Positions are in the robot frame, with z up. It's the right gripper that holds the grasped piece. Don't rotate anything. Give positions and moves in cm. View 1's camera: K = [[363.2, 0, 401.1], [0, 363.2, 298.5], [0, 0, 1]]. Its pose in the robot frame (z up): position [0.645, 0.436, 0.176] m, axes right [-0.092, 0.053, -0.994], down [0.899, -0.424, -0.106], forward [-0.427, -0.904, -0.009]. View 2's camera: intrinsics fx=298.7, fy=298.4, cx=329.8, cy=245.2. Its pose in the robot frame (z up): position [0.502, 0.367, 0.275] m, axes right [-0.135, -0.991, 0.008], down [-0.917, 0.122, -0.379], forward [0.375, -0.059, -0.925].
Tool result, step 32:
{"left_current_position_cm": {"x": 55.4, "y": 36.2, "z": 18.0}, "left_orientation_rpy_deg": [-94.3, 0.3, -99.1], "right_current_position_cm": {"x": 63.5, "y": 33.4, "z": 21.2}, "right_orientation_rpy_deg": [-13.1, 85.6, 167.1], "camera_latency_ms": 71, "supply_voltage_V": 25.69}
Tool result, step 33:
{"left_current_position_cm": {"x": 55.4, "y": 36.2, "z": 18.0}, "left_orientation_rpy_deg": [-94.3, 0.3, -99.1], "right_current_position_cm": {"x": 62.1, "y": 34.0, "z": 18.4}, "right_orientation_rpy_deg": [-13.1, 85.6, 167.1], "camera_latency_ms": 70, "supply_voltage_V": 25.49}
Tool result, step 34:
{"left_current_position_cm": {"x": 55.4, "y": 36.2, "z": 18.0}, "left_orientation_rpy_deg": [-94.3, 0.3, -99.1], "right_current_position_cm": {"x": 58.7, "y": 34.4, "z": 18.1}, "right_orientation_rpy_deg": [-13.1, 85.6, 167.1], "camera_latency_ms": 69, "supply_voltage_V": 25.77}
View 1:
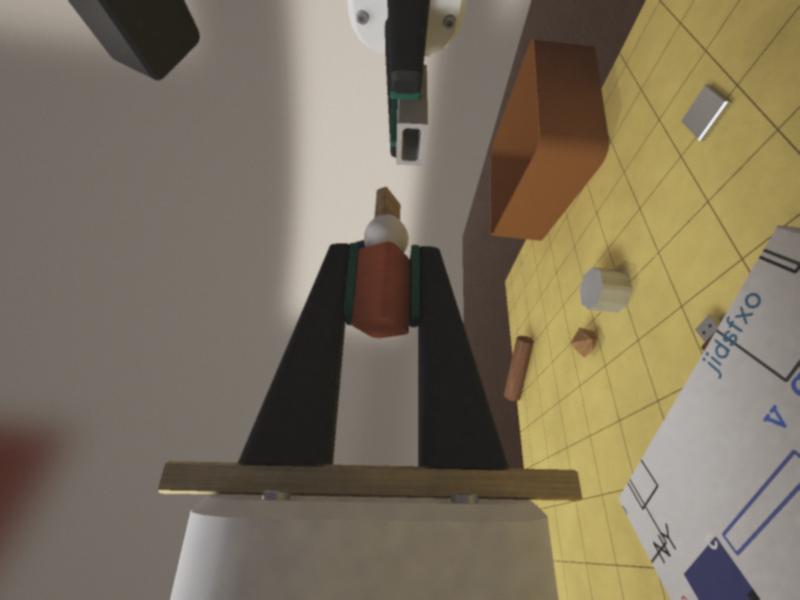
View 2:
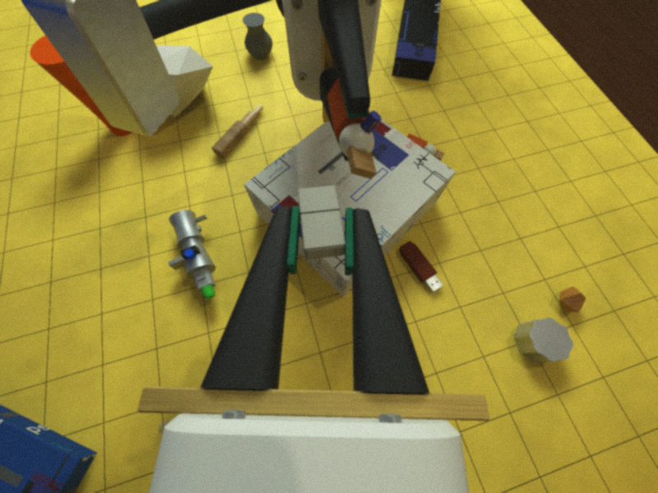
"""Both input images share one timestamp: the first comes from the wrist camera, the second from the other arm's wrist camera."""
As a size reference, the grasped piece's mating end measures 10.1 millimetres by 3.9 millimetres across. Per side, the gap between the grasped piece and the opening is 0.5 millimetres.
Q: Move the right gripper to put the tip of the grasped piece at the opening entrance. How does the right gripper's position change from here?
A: {"x": -0.3, "y": 1.8, "z": -0.5}

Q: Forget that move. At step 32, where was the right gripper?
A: {"x": 63.5, "y": 33.4, "z": 21.2}

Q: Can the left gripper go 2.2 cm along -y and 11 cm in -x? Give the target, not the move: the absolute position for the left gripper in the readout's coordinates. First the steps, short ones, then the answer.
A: Now at {"x": 55.4, "y": 36.2, "z": 18.0}
Move by {"x": -11.0, "y": -2.2, "z": 0.0}
x: 55.4 - 11.0 = 44.4
y: 36.2 - 2.2 = 34.0
z: 18.0 + 0.0 = 18.0
Answer: {"x": 44.4, "y": 34.0, "z": 18.0}
